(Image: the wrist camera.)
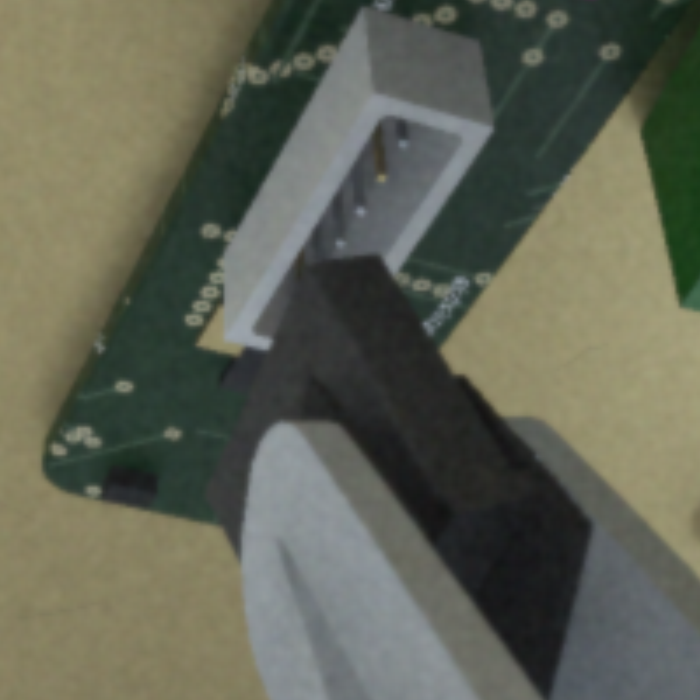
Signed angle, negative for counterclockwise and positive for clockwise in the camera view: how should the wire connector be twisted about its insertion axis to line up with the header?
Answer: 5.3°
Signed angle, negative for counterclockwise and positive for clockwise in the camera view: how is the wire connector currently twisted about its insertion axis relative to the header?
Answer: -5.3°
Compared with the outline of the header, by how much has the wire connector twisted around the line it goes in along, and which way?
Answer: Anticlockwise, 5.3°.
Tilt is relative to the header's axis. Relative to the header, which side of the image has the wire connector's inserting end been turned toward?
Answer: Left
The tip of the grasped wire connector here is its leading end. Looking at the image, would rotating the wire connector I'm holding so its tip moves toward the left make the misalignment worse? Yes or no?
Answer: Yes
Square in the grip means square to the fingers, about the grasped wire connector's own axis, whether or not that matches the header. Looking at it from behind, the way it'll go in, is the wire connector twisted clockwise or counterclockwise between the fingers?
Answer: clockwise
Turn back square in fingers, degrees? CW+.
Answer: -3.1°
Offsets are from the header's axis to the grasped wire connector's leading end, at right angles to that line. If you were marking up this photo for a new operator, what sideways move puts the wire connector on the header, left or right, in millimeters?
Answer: Right, 5.8 mm
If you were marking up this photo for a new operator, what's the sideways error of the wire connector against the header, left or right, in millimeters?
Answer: Left, 5.8 mm
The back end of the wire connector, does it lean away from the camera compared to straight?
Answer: Yes
